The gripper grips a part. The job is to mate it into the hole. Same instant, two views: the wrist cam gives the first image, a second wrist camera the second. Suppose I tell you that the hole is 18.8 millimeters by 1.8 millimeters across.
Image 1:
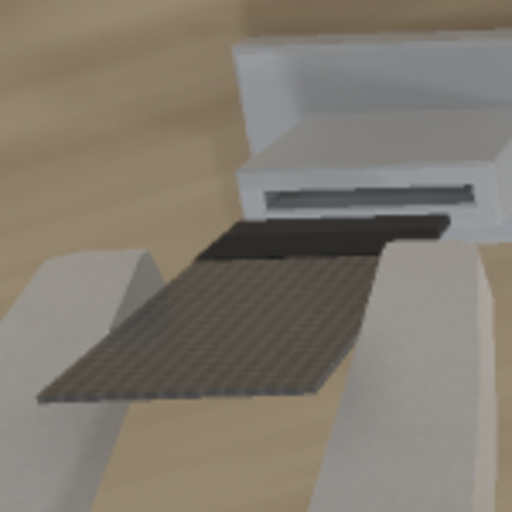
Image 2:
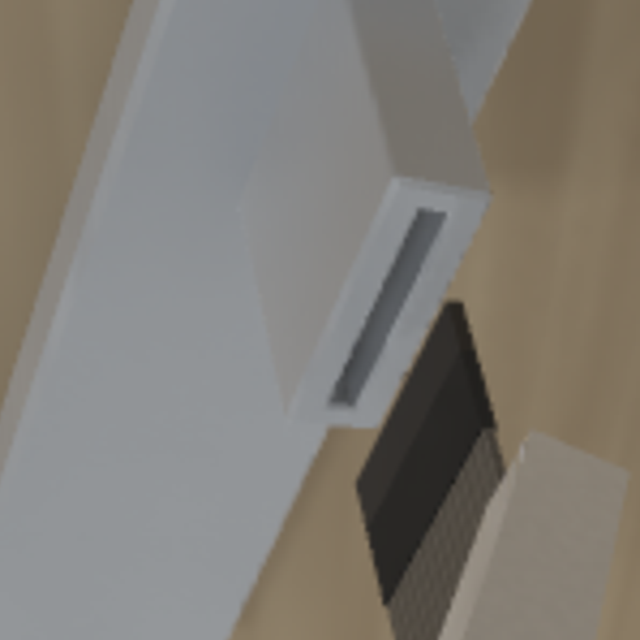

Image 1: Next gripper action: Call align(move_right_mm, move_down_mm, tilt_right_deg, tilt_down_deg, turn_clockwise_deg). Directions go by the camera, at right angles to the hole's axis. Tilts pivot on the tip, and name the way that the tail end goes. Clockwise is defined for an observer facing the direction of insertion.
align(0.0, 0.0, 0, 0, 0)

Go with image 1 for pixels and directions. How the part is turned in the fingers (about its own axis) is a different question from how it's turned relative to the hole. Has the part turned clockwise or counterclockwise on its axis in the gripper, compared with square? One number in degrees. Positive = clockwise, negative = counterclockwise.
0
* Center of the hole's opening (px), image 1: (368, 198)
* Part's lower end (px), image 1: (345, 222)
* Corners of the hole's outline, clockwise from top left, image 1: (262, 192), (471, 185), (474, 204), (265, 210)
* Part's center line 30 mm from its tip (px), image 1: (211, 359)
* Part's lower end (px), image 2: (406, 396)
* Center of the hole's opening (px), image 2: (386, 315)
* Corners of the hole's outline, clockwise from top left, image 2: (420, 211), (448, 216), (355, 409), (328, 406)
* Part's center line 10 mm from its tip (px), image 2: (438, 521)
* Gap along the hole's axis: 6.8 mm
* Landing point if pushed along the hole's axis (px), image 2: (386, 315)
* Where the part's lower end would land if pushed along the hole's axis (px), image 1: (368, 198)
